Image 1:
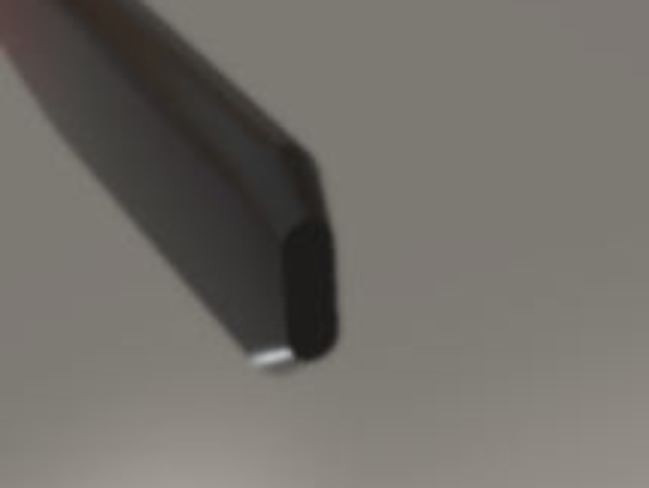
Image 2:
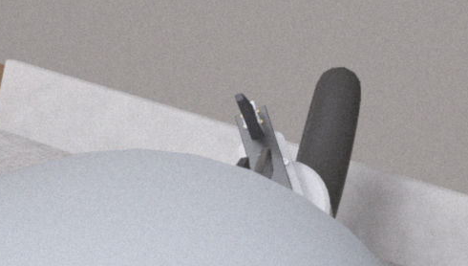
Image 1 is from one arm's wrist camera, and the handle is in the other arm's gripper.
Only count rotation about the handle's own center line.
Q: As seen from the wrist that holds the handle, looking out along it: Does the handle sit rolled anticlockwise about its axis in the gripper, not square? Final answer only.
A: Yes
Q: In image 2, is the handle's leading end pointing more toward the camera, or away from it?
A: Away
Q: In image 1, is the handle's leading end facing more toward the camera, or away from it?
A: Toward
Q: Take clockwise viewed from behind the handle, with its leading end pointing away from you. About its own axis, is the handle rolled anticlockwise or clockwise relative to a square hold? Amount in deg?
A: 7° anticlockwise
